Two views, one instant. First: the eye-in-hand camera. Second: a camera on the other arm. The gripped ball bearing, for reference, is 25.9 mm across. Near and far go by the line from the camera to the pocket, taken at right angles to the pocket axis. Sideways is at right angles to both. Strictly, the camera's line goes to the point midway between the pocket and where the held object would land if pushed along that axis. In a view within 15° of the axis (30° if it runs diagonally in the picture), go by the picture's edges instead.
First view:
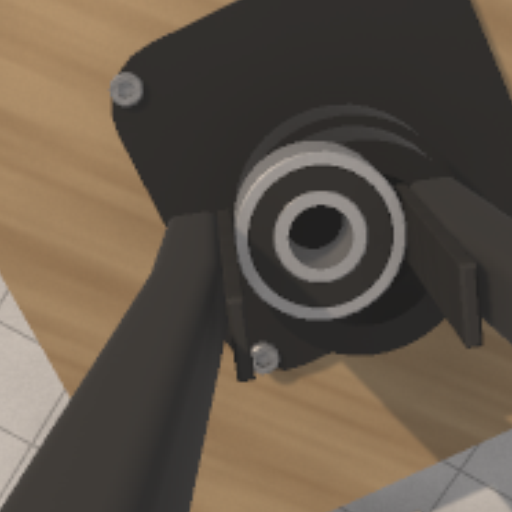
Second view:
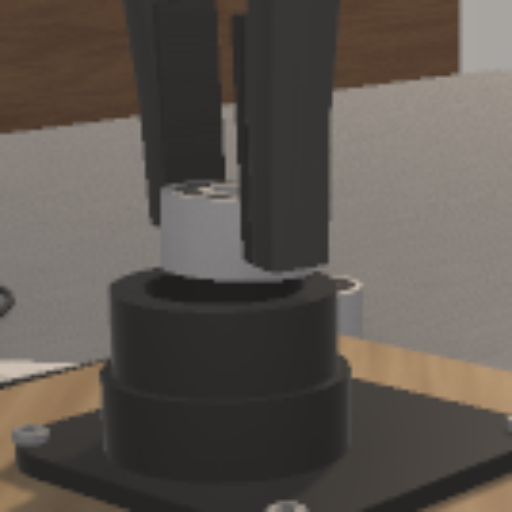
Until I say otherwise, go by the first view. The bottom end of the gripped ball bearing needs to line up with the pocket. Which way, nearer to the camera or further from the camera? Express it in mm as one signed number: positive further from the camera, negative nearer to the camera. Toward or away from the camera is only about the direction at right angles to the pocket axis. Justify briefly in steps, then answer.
The first view: leading end at [313, 219], pocket at [363, 250]
The second view: leading end at [238, 267], pocket at [223, 285]
Let g be the gap along the axis, d the offset away from the first view's camera, and s the offset to the right in the first view
s ≈ -5.1 mm
In the first view it looks -8.4 mm out along the axis: 0.33 g + 0.94 d + 0.05 s = -8.4
In the second view it looks 3.0 mm out along the axis: 0.98 g - 0.16 d - 0.15 s = 3.0
Solving: g = 0.8 mm, d = -9.0 mm
So: 9.0
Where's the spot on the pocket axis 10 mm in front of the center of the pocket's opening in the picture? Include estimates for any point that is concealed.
[374, 269]
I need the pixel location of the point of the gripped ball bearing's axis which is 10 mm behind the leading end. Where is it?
[319, 233]
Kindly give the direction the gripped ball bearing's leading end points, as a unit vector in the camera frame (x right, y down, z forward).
[-0.02, -0.16, 0.99]
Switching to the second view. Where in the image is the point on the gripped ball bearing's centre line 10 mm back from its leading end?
[239, 207]
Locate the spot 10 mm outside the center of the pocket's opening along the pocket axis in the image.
[222, 224]
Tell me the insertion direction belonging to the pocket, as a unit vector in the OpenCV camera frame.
[0.00, 0.94, 0.34]
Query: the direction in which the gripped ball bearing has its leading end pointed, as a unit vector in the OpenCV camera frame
[-0.04, 0.95, 0.30]
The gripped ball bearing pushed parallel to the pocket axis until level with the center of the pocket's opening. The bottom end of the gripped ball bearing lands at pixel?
[238, 272]
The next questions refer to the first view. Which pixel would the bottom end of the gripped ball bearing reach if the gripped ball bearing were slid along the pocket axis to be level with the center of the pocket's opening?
[312, 218]
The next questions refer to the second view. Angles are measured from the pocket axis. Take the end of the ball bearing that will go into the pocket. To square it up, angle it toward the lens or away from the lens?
Away from the lens
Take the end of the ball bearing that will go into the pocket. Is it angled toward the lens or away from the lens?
Toward the lens
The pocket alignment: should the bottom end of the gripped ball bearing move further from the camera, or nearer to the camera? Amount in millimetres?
10.0 mm nearer
